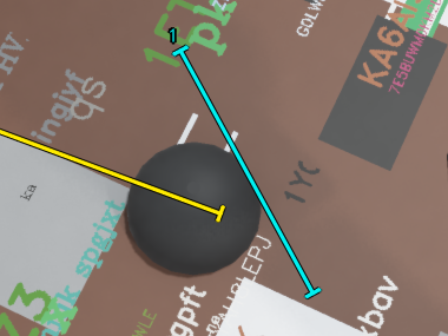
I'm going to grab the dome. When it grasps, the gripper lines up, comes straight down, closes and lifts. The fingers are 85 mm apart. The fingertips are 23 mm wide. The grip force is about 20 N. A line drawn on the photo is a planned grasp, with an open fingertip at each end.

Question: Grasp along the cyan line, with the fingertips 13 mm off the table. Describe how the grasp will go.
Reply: It slips out of the fingers as they lift.
